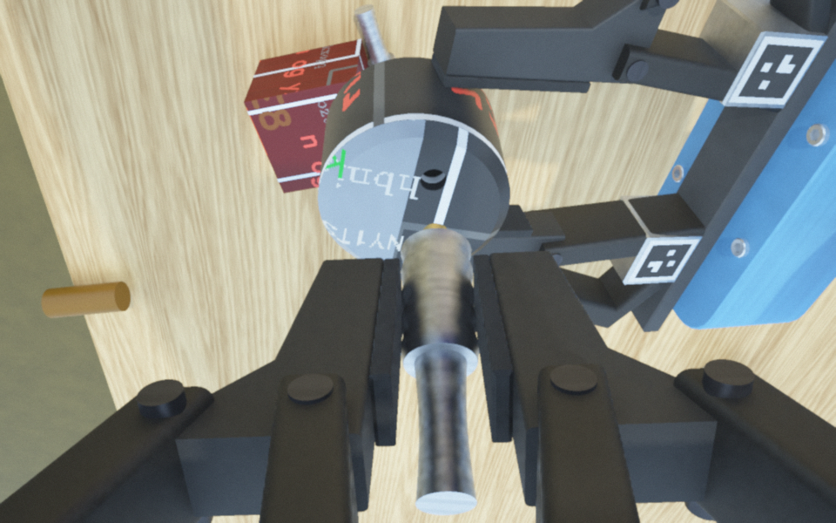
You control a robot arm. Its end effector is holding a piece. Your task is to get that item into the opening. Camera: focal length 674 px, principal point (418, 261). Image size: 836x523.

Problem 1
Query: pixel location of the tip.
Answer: (435, 231)
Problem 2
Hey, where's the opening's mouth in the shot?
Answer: (433, 180)
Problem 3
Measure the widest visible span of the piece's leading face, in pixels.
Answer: 25 px
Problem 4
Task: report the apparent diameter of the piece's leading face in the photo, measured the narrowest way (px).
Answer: 17 px
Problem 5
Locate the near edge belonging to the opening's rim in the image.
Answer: (432, 169)
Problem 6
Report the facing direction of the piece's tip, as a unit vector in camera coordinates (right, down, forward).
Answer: [-0.01, -0.76, 0.65]
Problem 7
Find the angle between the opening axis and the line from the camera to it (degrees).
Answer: 37°
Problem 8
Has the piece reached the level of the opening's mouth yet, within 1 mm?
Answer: No
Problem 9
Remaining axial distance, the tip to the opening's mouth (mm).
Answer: 16.2 mm
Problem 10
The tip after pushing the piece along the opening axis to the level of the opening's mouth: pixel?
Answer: (430, 174)
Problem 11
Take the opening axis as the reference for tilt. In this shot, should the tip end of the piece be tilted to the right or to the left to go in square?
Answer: It should be tilted to the left.
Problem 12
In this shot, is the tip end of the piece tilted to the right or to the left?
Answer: It's tilted to the right.
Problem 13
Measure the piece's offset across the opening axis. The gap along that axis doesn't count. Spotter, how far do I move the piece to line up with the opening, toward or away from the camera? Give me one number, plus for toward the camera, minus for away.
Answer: -1.3 mm
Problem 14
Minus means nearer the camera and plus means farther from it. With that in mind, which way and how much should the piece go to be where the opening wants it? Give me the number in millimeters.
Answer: +1.3 mm
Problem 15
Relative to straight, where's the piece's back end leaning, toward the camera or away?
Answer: It's leaning away from the camera.
